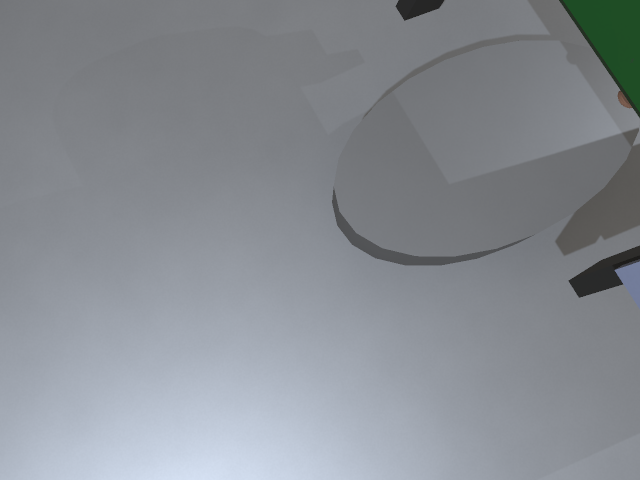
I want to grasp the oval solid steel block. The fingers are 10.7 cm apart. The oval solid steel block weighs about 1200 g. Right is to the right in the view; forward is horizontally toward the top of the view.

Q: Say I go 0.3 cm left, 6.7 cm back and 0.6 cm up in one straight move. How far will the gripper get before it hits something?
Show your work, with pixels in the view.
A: Path of the gripper's tip: (497, 139) to (505, 330)
Height above the table: 2.8 cm to 3.4 cm
Nothing is in the way.
Answer: All the way
